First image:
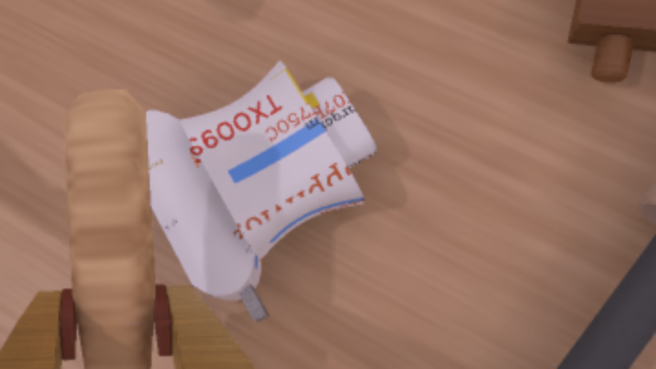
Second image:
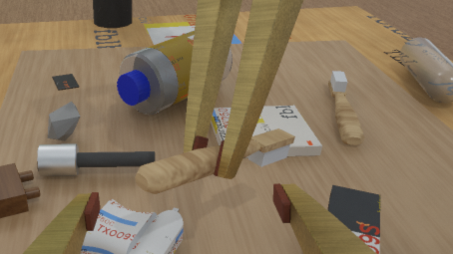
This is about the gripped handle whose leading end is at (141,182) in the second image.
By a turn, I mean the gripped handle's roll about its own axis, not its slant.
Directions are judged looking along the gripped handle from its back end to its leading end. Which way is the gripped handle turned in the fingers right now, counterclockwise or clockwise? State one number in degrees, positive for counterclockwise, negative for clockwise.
17
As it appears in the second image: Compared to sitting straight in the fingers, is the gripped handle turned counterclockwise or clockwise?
clockwise
